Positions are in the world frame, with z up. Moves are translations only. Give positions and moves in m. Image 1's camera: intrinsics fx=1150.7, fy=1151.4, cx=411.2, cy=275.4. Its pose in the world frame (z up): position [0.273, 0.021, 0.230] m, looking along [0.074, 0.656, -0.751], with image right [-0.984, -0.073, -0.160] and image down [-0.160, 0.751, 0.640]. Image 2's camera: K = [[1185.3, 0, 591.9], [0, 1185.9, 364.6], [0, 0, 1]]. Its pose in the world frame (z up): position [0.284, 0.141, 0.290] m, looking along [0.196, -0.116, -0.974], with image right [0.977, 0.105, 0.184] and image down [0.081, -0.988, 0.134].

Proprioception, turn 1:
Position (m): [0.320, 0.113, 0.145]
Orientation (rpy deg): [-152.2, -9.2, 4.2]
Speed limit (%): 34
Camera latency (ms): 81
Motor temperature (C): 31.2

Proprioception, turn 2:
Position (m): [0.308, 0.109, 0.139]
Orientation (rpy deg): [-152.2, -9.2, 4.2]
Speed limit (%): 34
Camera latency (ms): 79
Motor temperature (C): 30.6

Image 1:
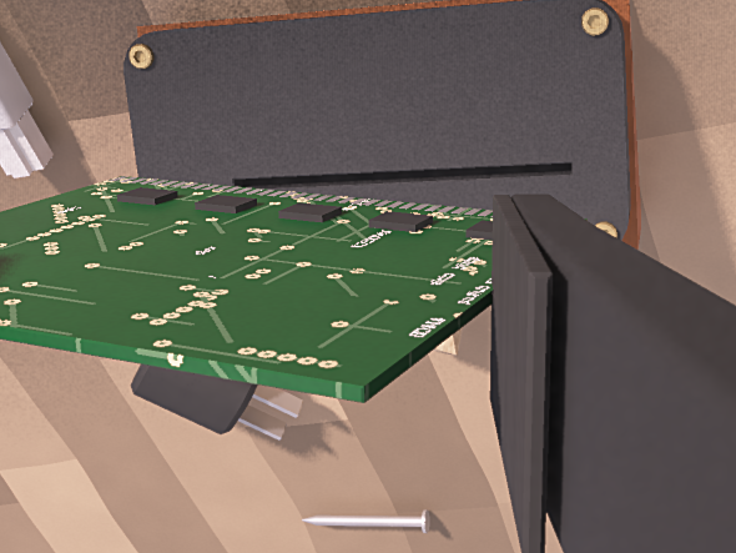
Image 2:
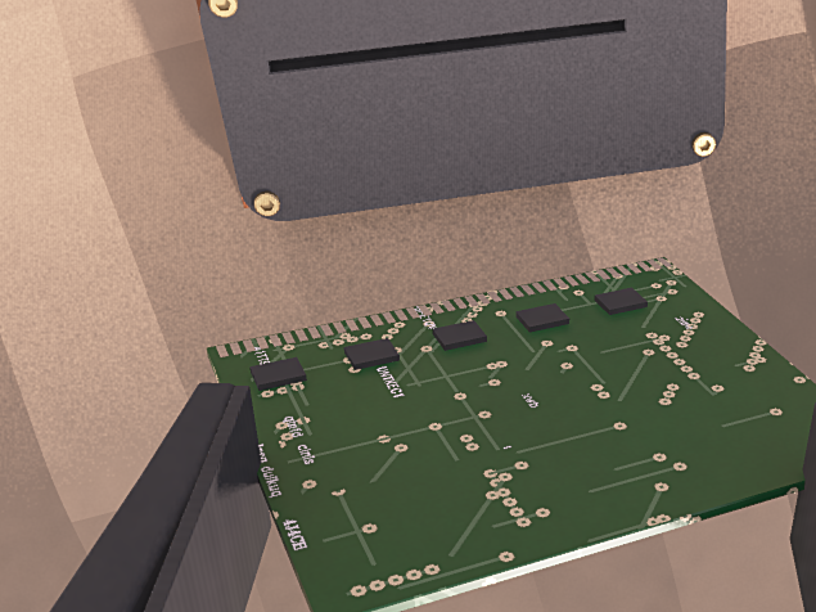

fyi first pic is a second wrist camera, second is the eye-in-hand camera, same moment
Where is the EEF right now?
[0.308, 0.109, 0.139]
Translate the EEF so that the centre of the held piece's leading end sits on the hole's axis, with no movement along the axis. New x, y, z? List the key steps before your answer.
Now at [0.308, 0.109, 0.139]
Move by [0.010, 0.013, 0.005]
x: 0.308 + 0.010 = 0.318
y: 0.109 + 0.013 = 0.122
z: 0.139 + 0.005 = 0.144
Answer: [0.318, 0.122, 0.144]
